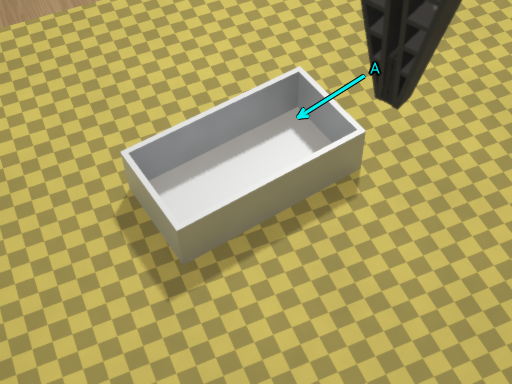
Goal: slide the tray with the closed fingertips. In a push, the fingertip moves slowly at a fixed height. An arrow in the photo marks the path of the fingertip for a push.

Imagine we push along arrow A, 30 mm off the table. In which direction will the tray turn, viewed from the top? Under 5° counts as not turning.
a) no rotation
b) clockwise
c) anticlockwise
a
